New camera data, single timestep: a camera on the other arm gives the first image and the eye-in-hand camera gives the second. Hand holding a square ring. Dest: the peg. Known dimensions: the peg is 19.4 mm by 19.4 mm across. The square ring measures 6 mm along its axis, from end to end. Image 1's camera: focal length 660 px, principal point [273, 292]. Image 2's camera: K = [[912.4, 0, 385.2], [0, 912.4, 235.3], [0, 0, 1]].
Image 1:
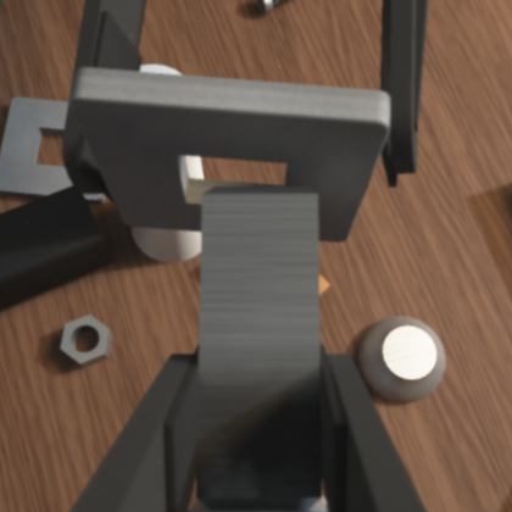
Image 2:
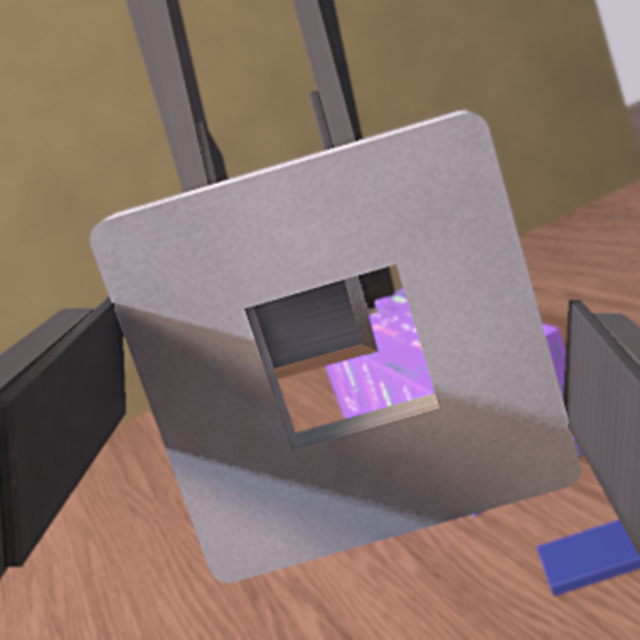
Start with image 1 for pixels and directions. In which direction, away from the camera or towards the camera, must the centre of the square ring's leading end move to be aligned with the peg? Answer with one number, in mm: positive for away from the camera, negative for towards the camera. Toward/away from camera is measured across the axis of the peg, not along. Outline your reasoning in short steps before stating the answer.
Leading end at [233, 184], peg at [261, 200]
Gap along the axis ≈ 5.1 mm
Pushed straight on, it lands at [233, 210]
Its miss has a component of 10.6 px away from the camera
Scale that way ≈ 1.61 px/mm
Offset = 10.6 / 1.61 = 6.6 mm
=> -6.6
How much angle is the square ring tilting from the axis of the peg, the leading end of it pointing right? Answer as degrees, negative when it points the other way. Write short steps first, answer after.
Leading end at [233, 184]
10 mm back along its center line: [237, 139]
If it were straight, that would be at [233, 135]
The difference has a component of 3.7 px right
At about 5.1 px/mm, that's 3.7 / 5.1 = 0.7 mm
Its rear end leans asin(0.7 / 10) = 4° that way, so its leading end points left
=> -4
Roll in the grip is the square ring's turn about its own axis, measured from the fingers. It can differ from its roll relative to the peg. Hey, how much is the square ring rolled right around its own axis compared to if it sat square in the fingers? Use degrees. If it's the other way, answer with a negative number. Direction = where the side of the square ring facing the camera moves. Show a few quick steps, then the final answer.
Across its leading end, its midline runs from [100, 174] to [365, 194]
Square in the fingers, that would run from [114, 192] to [365, 176]
So it's rolled about 17° right
=> +17
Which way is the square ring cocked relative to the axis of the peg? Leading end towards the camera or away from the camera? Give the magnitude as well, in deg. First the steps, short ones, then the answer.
Leading end at [233, 184]
10 mm back along its center line: [237, 139]
If it were straight, that would be at [233, 135]
The difference has a component of 2.6 px away from the camera
At about 2.05 px/mm, that's 2.6 / 2.05 = 1.3 mm
Its rear end leans asin(1.3 / 10) = 7° that way, so its leading end points towards the camera
=> Towards, 7°
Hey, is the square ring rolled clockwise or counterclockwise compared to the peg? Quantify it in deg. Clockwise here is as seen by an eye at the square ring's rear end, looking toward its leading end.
Counterclockwise, 2°
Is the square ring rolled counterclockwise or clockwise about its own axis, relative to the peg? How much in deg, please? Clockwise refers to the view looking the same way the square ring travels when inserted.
Counterclockwise, 2°
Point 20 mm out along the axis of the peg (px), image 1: [261, 97]
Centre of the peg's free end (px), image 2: [293, 305]
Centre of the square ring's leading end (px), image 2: [344, 345]
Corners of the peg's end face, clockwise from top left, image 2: [224, 267], [332, 237], [361, 344], [254, 373]
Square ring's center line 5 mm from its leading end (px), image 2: [343, 357]
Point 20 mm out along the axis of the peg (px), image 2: [285, 326]
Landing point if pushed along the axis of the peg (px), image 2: [343, 339]
